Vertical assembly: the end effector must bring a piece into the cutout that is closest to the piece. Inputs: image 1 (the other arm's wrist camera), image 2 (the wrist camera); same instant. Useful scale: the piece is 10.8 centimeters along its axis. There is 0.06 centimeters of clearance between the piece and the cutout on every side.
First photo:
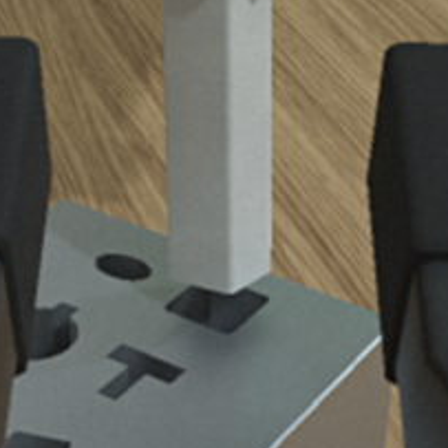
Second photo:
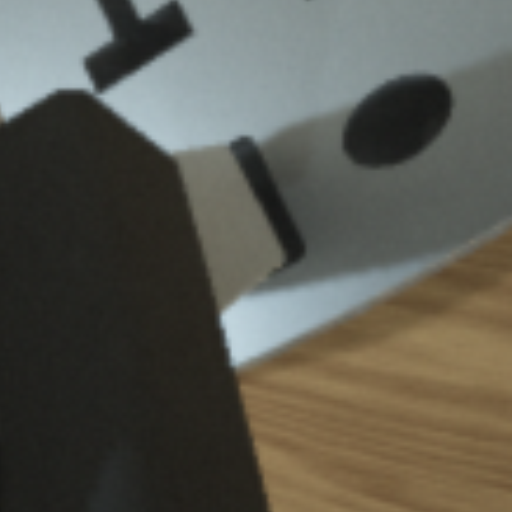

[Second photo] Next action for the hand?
Tilt the piece's rear end 5.0 degrees toward the top of the picture and 10.0 degrees away from the viewer, pivoting on its tip. Shift the piece 0.6 mm toward the top of the picture. Then push it straight in.
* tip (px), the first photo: (220, 274)
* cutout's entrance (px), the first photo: (217, 303)
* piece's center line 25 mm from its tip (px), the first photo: (218, 174)
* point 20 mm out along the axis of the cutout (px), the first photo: (218, 232)
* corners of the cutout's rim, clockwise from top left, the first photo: (161, 308), (206, 273), (272, 298), (229, 336)
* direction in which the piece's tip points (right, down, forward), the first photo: [0.02, 0.95, 0.33]
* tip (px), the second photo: (196, 232)
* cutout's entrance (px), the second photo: (220, 225)
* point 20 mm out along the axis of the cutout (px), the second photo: (156, 232)
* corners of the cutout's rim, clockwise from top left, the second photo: (137, 196), (249, 130), (310, 254), (190, 316)
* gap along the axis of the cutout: 8.3 mm
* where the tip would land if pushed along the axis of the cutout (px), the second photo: (220, 229)
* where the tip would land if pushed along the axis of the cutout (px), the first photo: (219, 302)
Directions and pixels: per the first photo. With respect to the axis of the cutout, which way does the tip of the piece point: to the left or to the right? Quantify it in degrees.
1.8 degrees right
